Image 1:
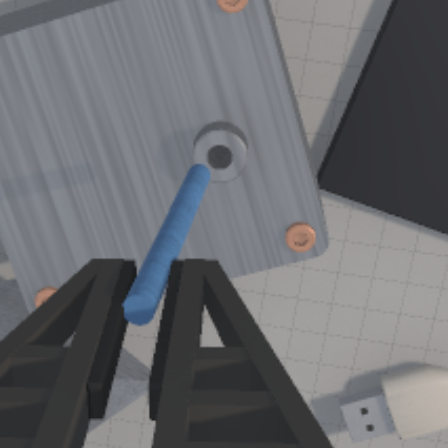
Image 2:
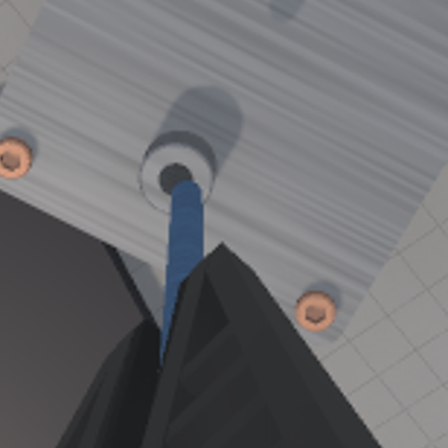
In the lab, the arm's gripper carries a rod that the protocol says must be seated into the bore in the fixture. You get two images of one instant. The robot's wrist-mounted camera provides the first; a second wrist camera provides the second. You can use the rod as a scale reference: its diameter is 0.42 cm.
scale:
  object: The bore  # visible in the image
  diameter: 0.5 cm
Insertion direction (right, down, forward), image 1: [0.09, -0.34, 0.93]
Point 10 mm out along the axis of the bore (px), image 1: (218, 172)
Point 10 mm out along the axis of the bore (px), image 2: (169, 202)
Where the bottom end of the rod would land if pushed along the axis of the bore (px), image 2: (194, 166)
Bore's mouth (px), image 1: (219, 157)
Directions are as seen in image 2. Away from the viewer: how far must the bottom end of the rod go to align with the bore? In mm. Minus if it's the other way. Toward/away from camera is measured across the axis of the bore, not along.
2.7
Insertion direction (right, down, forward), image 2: [0.09, -0.34, 0.93]
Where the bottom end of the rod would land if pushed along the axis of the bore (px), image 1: (202, 154)
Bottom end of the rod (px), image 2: (187, 195)
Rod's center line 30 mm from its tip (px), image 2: (184, 271)
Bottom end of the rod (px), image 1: (199, 175)
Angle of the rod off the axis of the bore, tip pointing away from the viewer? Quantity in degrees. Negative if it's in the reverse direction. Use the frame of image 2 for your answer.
3.1
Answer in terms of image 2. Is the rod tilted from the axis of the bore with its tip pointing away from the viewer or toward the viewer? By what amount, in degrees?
Away, 3.1°
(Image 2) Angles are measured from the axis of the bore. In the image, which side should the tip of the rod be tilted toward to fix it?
Right
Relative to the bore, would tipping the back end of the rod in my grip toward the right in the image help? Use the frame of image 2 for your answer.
No
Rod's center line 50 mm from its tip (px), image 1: (153, 276)
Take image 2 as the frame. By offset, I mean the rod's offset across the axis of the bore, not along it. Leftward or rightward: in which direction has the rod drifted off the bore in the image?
Rightward
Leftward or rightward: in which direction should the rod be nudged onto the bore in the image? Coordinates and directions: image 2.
Leftward
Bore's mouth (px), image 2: (175, 180)
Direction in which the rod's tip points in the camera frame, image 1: [0.17, -0.31, 0.93]
